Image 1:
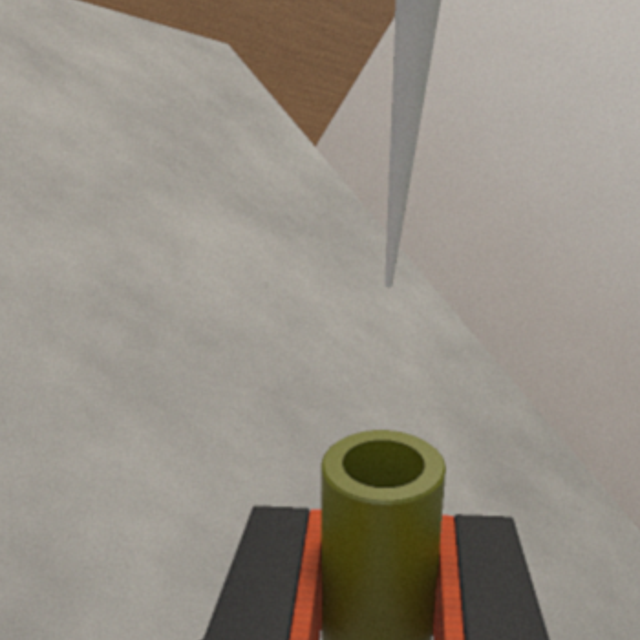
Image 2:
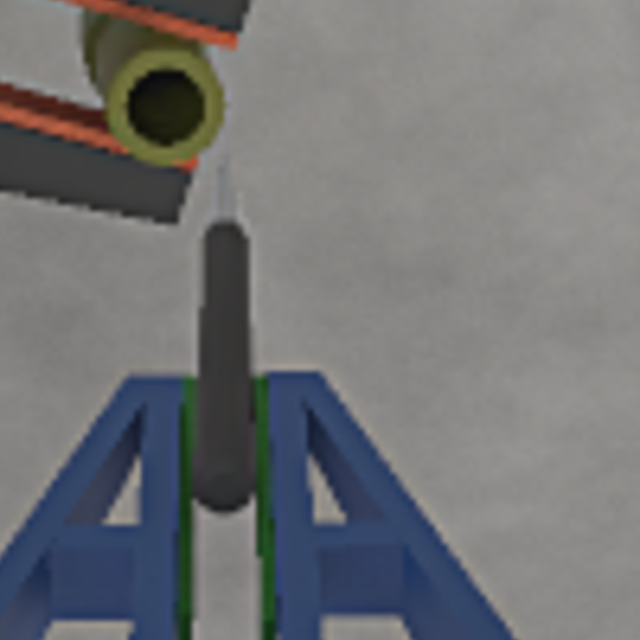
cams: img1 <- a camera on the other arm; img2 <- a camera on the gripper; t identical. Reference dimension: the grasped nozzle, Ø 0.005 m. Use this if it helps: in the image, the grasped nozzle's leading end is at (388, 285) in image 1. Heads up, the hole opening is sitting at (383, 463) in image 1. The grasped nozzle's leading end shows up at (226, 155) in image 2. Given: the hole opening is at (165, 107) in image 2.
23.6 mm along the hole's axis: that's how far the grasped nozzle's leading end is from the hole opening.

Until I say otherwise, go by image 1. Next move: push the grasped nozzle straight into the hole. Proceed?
Not yet. Swing the grasped nozzle's tail end 3° left and 5° away from the camera, pivoting on its leading end. Shift the grasped nozzle 6.4 mm toward the camera. Then push it straight in.
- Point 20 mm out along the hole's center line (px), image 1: (388, 334)
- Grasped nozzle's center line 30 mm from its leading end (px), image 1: (412, 53)
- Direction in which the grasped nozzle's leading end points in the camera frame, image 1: [-0.02, 0.76, 0.65]
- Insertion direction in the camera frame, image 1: [0.03, 0.82, 0.58]
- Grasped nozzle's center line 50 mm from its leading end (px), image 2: (225, 272)
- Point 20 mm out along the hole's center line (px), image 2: (176, 137)
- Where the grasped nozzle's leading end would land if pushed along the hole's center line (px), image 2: (209, 118)
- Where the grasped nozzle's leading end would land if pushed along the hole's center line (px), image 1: (382, 436)
